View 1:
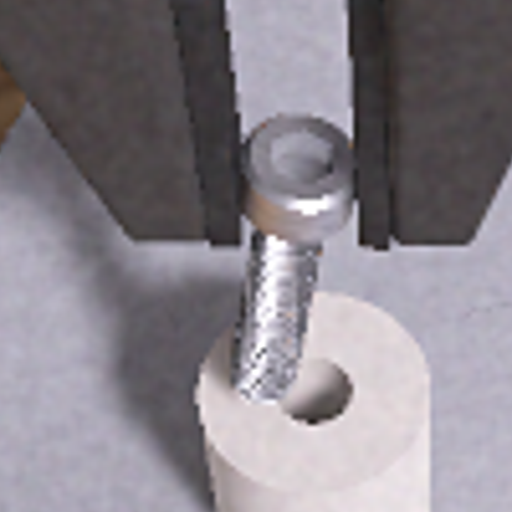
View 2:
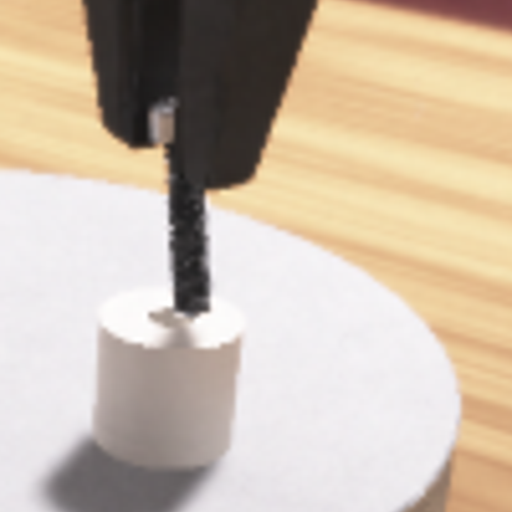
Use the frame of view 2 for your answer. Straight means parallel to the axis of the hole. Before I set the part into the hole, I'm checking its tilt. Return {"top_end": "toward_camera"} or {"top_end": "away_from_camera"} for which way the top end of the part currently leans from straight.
{"top_end": "away_from_camera"}
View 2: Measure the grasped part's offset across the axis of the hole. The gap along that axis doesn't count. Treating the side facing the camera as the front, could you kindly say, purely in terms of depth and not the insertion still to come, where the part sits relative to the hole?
In front of it
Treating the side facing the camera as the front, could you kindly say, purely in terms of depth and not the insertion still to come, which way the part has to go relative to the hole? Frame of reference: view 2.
Toward the back
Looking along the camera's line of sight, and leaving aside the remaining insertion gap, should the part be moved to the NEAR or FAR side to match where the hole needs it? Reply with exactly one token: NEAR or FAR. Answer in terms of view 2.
FAR
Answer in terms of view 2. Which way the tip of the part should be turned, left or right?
It should be turned to the left.
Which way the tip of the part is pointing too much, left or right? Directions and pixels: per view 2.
It points too much to the right.
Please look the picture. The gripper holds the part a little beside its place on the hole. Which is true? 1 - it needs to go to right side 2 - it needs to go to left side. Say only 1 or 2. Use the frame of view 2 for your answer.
2
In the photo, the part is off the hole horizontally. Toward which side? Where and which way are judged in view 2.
The right side
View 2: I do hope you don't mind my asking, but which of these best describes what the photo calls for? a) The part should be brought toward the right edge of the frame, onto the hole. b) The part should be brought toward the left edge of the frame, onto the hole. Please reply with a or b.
b
